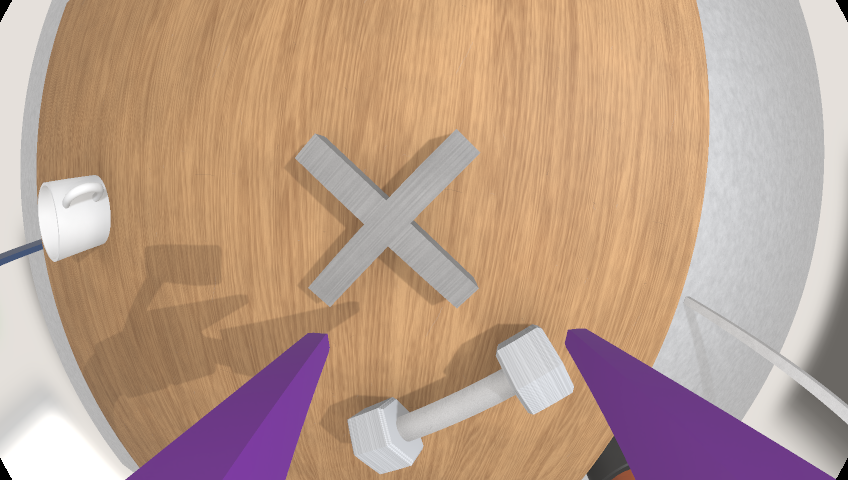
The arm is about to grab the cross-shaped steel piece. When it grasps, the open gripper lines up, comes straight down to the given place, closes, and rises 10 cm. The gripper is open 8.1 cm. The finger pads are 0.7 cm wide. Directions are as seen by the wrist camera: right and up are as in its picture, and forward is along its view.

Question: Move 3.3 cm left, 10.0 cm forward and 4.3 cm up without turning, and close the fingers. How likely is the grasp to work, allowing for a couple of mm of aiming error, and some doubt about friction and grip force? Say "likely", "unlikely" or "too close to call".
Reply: likely
